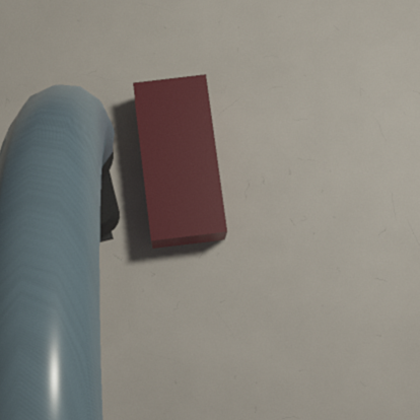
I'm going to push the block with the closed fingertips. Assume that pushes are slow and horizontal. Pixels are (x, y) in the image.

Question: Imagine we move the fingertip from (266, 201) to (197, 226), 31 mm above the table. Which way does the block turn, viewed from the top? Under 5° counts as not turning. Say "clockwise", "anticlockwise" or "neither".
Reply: clockwise
